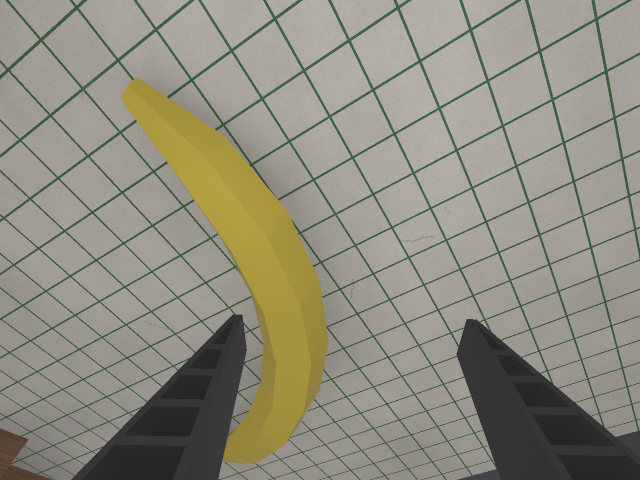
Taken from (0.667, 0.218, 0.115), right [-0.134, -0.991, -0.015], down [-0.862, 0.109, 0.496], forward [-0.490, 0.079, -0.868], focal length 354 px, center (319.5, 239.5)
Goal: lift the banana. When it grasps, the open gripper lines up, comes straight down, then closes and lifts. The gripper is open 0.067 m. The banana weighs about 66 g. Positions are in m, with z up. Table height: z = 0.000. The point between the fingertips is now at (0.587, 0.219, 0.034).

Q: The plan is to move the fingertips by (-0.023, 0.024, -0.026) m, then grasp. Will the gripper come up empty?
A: No
